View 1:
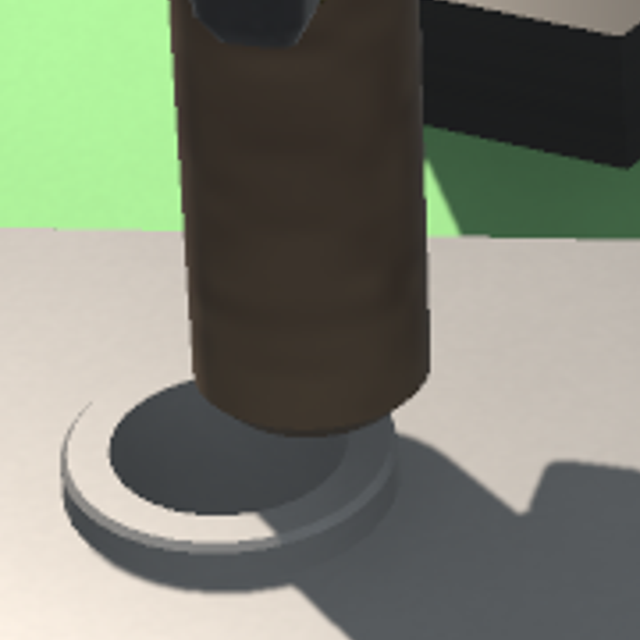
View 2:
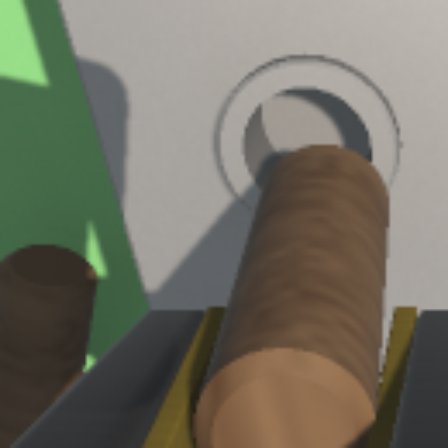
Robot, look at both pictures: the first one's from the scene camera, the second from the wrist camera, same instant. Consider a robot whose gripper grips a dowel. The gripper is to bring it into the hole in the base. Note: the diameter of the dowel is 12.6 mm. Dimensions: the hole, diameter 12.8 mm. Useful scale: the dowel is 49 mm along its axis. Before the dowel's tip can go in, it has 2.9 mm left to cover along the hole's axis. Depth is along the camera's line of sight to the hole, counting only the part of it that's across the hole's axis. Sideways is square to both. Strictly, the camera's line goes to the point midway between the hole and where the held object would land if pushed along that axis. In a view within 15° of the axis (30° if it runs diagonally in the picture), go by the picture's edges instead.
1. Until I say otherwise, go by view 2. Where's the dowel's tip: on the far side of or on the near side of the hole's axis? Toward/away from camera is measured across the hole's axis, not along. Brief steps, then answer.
View 2: tip at (326, 201), hole at (307, 150)
View 1: tip at (313, 387), hole at (228, 443)
Let g be the gap along the axis, d the offset away from view 2's camera, and s the offset to the right in view 2
s ≈ 3.5 mm
In view 2 it looks 3.8 mm out along the axis: 0.33 g + 0.94 d - 0.03 s = 3.8
In view 1 it looks 2.6 mm out along the axis: 0.81 g - 0.4 d + 0.42 s = 2.6
Solving: g = 2.9 mm, d = 3.1 mm
Final answer: far side

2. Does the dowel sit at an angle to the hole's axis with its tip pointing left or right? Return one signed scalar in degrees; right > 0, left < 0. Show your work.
Tip at (326, 201)
30 mm back along its center line: (304, 325)
If it were straight, that would be at (281, 327)
The difference has a component of 21.0 px right
At about 12.54 px/mm, that's 21.0 / 12.54 = 1.7 mm
Its tail end leans asin(1.7 / 30) = 3° that way, so its tip points left
Final answer: -3

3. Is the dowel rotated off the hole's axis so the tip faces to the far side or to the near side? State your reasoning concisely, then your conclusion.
If it were straight, the dowel would be seen about 21° from end-on
It's seen about 20° from end-on
Its tail end leans 21 - 20 = 1° to the near side, so its tip points to the far side
Final answer: far side

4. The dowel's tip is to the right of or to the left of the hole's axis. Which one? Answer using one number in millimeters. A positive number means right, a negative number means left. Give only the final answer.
3.5
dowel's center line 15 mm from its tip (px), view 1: (300, 138)
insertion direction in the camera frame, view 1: [0.06, 0.84, 0.54]
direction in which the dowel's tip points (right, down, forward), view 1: [0.05, 0.87, 0.49]
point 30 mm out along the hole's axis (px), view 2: (258, 264)
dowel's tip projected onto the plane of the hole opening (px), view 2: (329, 191)
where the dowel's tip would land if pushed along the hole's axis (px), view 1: (315, 432)

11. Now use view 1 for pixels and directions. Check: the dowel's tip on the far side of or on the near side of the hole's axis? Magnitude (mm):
far side, 0.4 mm
